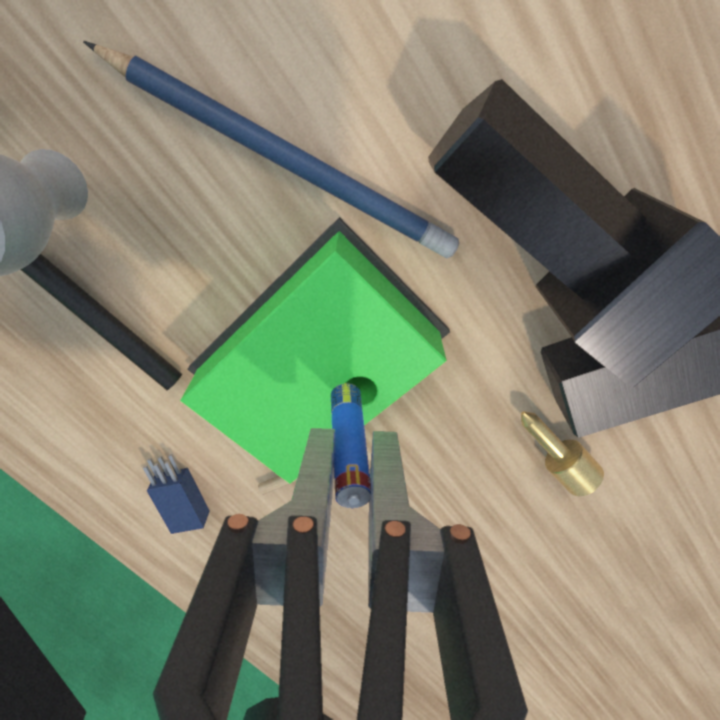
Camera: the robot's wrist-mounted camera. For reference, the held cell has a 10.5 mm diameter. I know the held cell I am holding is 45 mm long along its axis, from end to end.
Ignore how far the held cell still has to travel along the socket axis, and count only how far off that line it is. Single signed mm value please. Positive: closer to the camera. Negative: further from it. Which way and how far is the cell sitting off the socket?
2.1
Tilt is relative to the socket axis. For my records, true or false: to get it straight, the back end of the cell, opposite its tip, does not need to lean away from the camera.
True
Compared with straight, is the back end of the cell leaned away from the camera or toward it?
Away from the camera
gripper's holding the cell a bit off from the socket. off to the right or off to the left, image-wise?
to the left
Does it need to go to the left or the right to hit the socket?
right
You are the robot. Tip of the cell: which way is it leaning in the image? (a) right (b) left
b
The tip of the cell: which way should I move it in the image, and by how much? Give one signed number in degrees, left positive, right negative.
-6°
